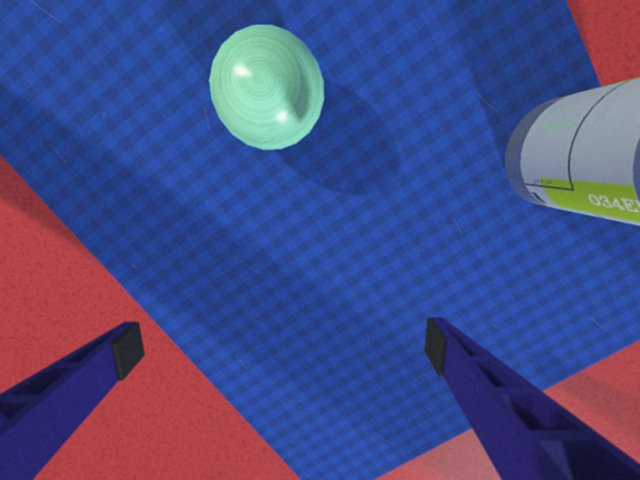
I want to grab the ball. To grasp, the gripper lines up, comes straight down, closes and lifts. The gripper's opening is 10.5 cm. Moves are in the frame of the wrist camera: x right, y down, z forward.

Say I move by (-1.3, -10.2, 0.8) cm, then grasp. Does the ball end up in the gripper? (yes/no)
no

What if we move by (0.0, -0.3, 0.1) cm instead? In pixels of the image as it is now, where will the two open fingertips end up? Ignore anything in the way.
(144, 330) and (424, 326)

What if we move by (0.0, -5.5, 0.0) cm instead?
(142, 190) and (425, 187)

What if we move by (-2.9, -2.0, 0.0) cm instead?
(64, 283) and (347, 279)

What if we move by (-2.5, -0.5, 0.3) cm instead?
(81, 321) and (357, 317)

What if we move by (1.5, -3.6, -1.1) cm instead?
(167, 241) and (480, 237)

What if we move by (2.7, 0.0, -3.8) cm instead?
(164, 387) and (585, 380)

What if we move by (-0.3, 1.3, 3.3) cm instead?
(176, 343) and (395, 339)

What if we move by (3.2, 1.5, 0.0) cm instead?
(229, 377) and (511, 373)
